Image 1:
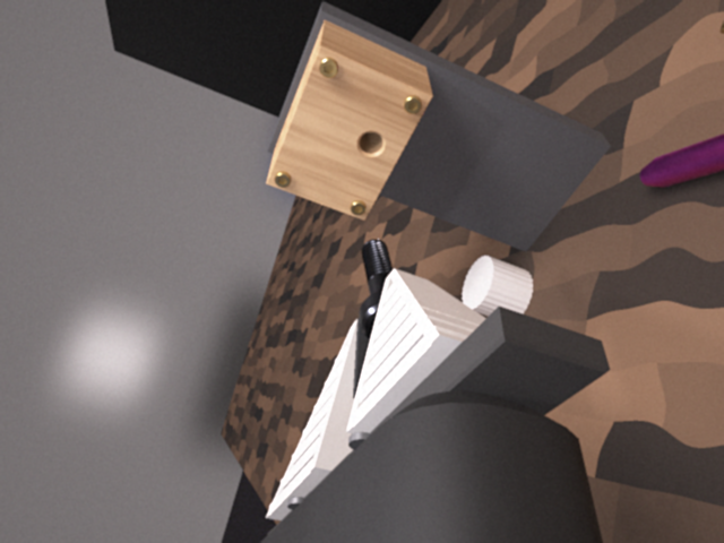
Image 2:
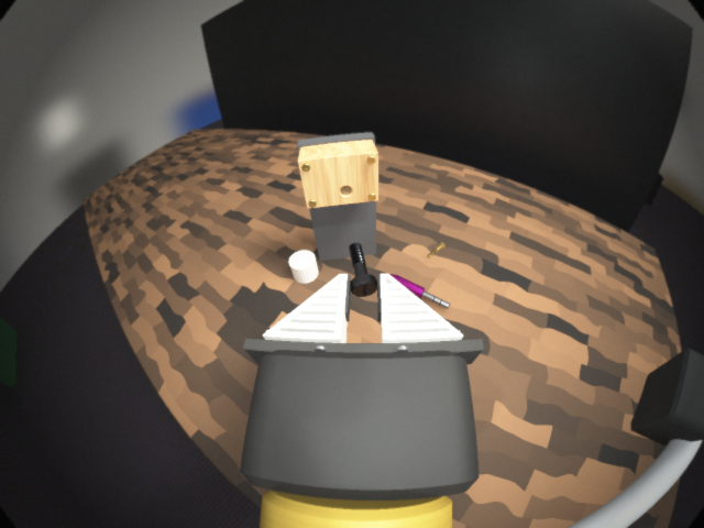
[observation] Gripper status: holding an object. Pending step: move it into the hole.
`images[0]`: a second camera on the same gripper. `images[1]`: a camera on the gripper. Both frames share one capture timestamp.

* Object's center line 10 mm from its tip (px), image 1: (379, 270)
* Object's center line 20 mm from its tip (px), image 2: (360, 272)
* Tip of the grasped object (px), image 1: (374, 249)
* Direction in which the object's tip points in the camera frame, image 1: [-0.12, -0.63, 0.77]
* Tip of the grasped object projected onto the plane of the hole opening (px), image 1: (371, 143)
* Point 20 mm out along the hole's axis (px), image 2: (348, 204)

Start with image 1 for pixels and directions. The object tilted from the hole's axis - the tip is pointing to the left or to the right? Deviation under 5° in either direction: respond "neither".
Left

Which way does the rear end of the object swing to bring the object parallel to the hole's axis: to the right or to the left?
Left
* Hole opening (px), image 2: (346, 191)
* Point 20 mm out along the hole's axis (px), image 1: (371, 170)
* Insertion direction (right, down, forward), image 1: [0.00, -0.64, 0.77]
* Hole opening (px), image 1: (371, 144)
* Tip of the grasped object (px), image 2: (355, 246)
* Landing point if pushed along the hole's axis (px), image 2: (346, 191)
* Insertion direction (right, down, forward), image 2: [-0.09, -0.72, 0.69]

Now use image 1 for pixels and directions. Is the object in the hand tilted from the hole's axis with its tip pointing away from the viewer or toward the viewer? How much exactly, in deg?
0.6° away

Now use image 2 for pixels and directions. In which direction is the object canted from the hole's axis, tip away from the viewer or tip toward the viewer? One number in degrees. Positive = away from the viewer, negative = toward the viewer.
-6.1

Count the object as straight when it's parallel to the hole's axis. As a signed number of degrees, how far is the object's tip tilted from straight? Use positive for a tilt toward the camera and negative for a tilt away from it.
+6.1°
